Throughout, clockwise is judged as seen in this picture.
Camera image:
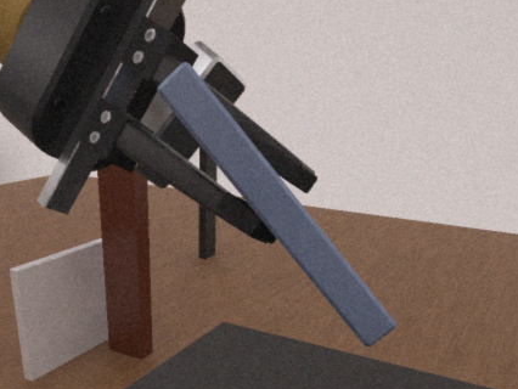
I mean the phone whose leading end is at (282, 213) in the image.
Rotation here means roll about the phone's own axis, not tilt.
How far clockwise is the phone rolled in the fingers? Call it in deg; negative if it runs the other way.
+16.1
